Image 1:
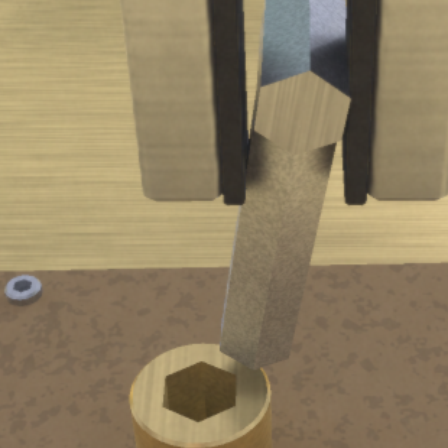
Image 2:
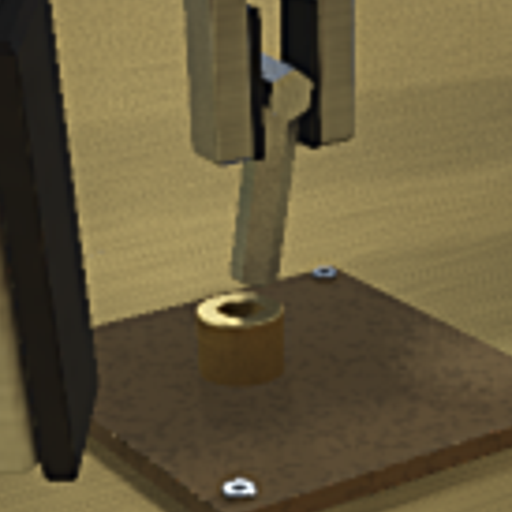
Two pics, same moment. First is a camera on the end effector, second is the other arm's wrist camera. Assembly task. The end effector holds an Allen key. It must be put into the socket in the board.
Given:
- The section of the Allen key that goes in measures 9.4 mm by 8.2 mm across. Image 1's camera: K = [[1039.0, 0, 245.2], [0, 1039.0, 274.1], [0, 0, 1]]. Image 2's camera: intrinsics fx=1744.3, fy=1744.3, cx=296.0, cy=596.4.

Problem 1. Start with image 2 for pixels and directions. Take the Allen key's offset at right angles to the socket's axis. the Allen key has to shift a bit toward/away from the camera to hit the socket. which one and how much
toward, 7.6 mm
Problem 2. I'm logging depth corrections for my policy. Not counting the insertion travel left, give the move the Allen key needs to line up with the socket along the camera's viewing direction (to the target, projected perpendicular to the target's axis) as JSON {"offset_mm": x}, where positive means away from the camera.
{"offset_mm": -7.6}
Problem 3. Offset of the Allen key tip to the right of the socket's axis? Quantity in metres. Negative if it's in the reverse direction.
0.0029
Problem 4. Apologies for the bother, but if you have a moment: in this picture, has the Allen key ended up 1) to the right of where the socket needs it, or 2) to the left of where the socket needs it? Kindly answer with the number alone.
1
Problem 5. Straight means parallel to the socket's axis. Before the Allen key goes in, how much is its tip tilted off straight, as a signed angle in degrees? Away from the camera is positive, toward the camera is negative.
-2°
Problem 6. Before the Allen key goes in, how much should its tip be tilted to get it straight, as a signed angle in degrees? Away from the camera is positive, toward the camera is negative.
+2°
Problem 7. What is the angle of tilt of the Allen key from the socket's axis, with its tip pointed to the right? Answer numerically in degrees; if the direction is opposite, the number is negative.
-9
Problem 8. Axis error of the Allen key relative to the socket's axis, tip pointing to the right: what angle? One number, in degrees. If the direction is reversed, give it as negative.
-9
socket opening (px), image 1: (199, 390)
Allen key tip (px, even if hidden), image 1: (254, 343)
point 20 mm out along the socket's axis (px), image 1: (188, 259)
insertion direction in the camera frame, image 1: [0.03, 0.76, 0.65]
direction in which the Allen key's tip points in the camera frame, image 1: [-0.12, 0.71, 0.69]
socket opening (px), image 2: (239, 308)
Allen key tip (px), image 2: (253, 280)
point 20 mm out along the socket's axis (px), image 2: (234, 205)
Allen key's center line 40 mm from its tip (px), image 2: (280, 68)
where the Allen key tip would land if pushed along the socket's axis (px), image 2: (253, 293)
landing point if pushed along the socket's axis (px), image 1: (254, 358)
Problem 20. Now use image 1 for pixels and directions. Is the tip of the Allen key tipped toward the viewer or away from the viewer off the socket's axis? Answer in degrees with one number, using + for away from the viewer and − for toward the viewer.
4
